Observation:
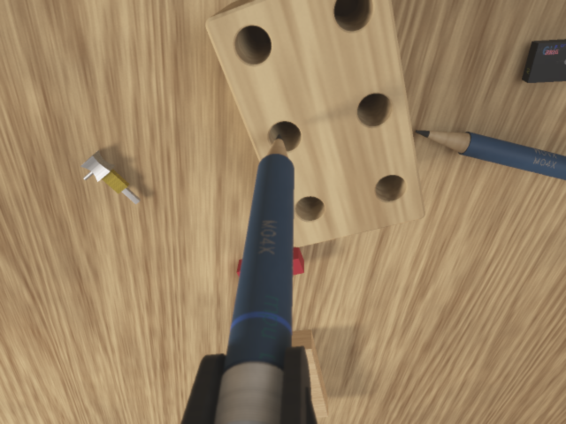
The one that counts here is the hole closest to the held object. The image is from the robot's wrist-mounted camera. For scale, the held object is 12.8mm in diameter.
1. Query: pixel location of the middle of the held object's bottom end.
(279, 135)
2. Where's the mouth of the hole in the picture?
(284, 137)
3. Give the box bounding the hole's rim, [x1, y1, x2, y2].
[268, 121, 301, 152]
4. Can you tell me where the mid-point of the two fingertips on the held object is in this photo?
(259, 358)
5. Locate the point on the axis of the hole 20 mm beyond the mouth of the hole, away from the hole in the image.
(283, 157)
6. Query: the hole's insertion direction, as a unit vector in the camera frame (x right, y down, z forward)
[0.04, -0.55, 0.83]
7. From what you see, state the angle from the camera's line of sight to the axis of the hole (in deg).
22.6 degrees
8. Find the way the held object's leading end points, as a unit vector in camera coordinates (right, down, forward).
[0.03, -0.59, 0.81]
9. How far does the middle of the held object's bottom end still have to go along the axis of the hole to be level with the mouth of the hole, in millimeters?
5.6 mm
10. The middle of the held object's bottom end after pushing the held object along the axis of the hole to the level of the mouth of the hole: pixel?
(279, 130)
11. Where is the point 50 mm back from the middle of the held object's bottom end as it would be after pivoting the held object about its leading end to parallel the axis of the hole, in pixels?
(271, 200)
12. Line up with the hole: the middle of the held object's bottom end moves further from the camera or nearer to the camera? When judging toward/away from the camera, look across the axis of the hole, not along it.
Further
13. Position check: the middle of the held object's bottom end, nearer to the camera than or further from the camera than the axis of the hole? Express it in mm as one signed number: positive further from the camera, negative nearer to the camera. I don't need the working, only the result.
-2.7
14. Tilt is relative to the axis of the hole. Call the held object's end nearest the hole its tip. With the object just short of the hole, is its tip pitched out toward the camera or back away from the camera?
Out toward the camera
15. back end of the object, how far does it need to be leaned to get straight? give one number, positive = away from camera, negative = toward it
-2.5°
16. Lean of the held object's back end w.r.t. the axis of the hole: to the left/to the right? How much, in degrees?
Right, 0.7 degrees
